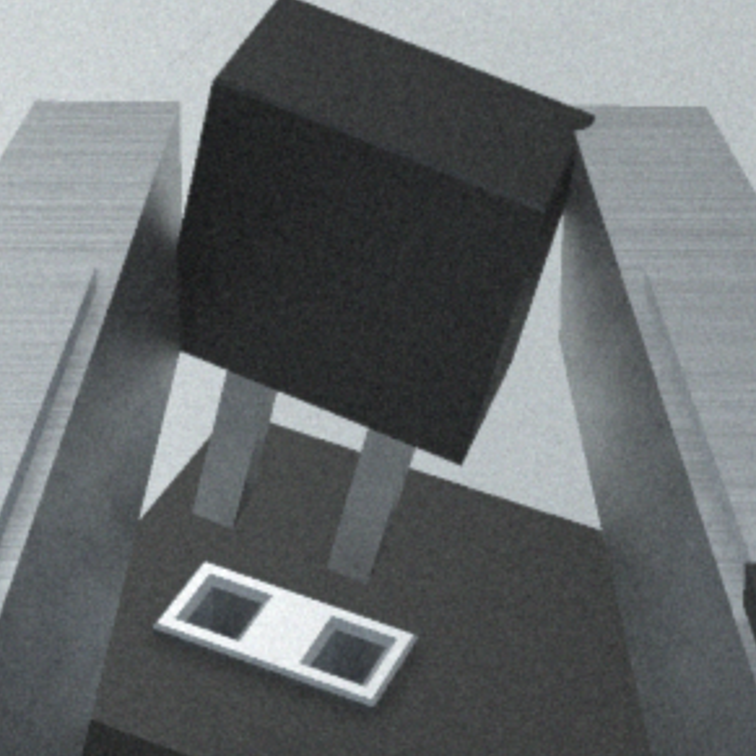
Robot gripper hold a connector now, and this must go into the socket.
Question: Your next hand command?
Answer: Tilt the connector's tail end 10° to the left and 5° further from the camera, pivoting on its leading end. Roll it 6° clockwise, as seen from its tail end. Move the connector 2 mm further from the camera. Then slide it straight in.

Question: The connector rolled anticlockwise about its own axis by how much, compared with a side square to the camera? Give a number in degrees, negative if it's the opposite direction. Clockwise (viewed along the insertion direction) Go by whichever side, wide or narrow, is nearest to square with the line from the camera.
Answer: -10

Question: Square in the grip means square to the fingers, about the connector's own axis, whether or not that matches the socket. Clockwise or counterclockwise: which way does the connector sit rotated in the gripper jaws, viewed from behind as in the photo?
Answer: Clockwise

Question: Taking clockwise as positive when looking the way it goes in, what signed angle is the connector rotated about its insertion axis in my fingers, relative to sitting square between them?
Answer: 20°
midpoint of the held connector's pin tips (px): [287, 534]
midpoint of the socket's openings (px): [285, 628]
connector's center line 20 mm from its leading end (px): [335, 360]
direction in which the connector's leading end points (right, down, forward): [-0.25, 0.78, 0.58]
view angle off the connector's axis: 43°
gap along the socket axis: 13 mm
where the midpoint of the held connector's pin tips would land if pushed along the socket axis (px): [285, 646]
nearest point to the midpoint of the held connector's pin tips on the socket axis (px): [287, 516]
